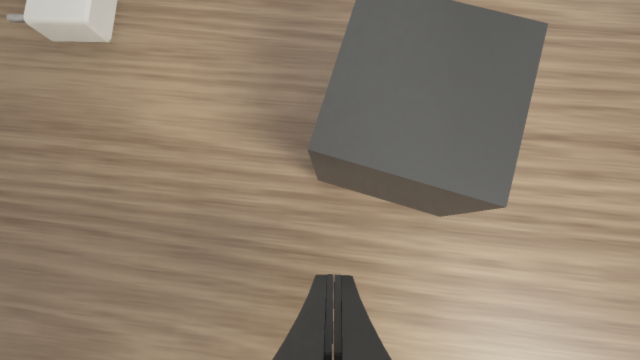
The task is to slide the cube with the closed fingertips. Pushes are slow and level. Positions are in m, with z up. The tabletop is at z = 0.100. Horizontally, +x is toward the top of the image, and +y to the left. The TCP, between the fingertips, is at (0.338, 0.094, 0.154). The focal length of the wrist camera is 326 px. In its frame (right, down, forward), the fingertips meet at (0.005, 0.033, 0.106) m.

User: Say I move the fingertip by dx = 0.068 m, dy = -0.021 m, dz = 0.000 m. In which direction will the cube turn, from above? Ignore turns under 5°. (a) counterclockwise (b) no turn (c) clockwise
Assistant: c

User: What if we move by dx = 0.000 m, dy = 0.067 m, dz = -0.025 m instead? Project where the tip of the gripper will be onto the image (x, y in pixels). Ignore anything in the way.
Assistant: (168, 270)
